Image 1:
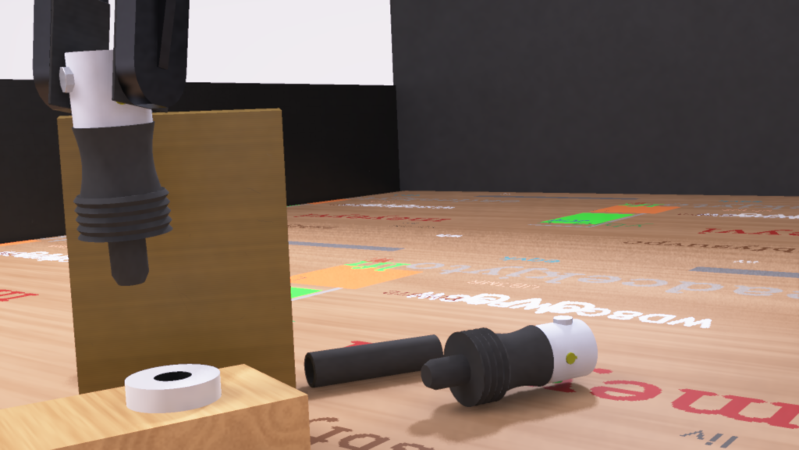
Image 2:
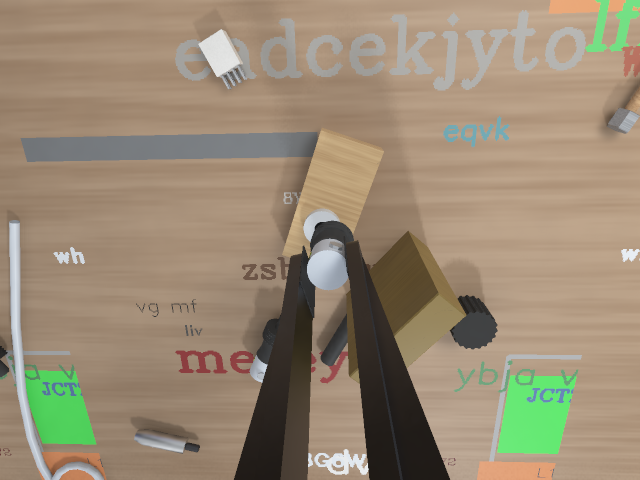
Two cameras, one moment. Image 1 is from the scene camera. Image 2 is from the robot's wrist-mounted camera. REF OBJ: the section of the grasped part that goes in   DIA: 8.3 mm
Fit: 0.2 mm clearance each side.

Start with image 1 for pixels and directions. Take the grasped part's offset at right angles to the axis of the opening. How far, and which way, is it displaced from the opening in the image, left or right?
7.7 mm left

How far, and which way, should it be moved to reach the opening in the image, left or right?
7.7 mm right

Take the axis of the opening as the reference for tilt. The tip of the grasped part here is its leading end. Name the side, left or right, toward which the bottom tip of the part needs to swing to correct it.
left

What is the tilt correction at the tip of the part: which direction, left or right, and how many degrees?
Left, 2°

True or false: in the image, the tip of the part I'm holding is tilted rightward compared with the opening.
True

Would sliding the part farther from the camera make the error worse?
Yes

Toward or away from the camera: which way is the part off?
Away from the camera

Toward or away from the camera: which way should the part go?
Toward the camera

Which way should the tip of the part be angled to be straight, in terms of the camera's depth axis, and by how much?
Toward the camera, 4°

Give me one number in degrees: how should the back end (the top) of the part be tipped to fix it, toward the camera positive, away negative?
-4°

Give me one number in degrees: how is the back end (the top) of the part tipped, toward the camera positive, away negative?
+4°
